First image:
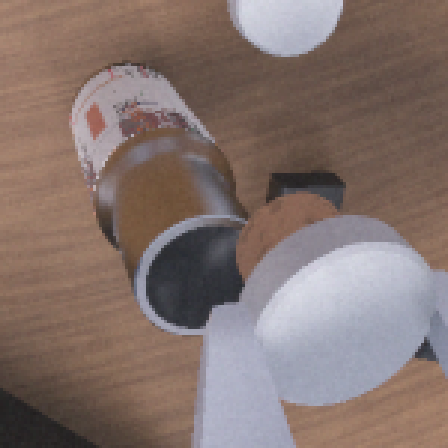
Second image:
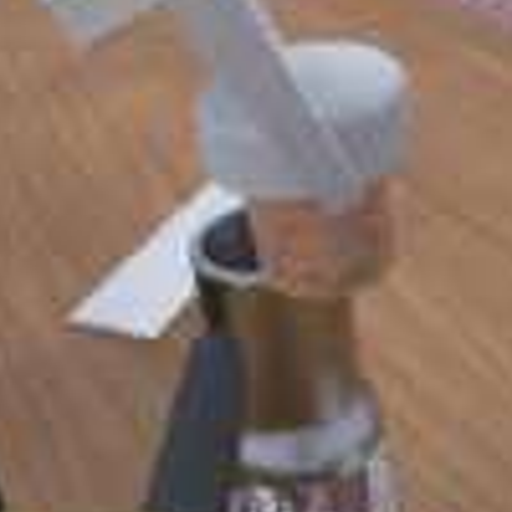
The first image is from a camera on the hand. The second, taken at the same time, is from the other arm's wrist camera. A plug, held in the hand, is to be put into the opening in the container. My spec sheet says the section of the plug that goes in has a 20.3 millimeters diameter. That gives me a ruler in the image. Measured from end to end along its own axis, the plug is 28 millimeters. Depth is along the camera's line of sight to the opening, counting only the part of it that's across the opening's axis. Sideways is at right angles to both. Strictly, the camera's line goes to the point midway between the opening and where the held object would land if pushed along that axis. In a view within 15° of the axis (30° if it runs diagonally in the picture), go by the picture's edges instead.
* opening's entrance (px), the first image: (205, 278)
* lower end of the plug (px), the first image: (290, 243)
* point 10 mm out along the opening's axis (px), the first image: (219, 306)
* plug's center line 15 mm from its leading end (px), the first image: (319, 286)
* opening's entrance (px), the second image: (265, 237)
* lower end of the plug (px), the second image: (327, 262)
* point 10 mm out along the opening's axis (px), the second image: (257, 179)
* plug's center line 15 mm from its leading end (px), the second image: (312, 170)
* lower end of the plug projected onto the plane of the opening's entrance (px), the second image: (329, 272)
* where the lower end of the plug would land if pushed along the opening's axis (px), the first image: (286, 238)
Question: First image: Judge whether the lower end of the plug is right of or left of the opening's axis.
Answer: right
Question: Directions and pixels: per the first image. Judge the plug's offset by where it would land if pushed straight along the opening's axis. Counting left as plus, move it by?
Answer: 15 mm
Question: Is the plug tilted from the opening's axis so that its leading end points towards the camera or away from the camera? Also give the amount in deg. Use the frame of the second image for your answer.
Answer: 0°
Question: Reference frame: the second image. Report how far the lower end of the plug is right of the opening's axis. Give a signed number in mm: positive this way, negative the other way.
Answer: 9
